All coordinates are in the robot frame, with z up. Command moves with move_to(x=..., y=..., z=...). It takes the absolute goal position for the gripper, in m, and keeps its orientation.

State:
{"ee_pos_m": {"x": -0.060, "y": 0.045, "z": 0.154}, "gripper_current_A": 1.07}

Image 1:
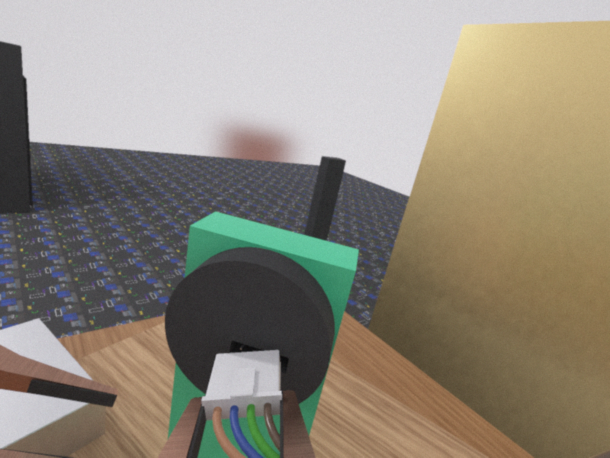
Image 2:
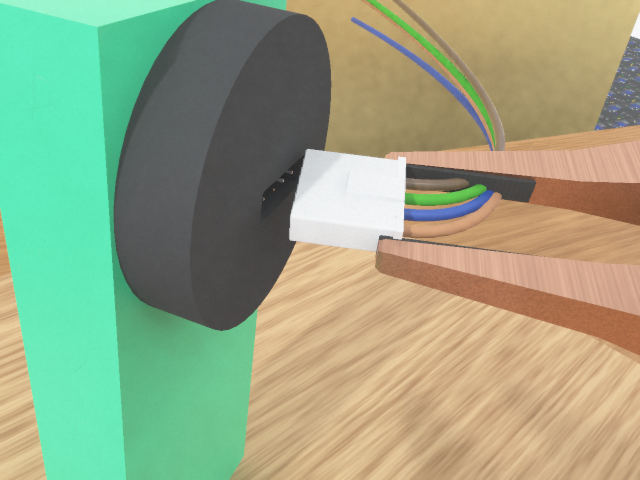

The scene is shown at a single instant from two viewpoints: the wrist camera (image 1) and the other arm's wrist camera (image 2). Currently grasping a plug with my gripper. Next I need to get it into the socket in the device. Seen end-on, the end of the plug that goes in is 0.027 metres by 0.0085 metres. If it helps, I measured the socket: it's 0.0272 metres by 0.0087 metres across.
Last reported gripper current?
1.07 A
